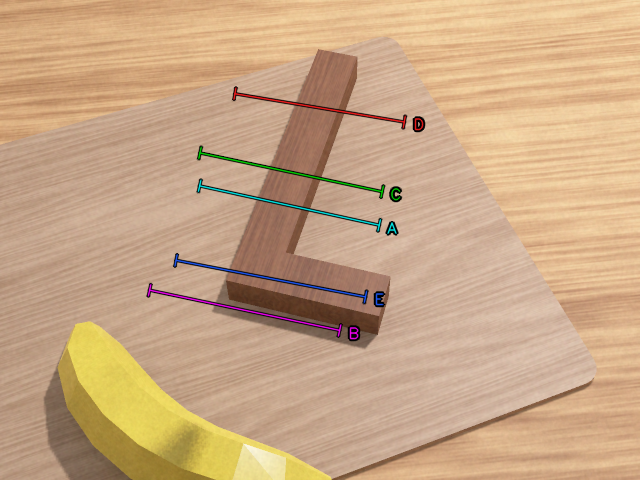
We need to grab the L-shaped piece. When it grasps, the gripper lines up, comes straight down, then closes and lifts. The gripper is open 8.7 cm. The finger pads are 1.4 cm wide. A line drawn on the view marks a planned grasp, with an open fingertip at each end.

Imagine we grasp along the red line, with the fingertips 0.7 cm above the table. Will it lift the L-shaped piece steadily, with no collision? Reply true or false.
true
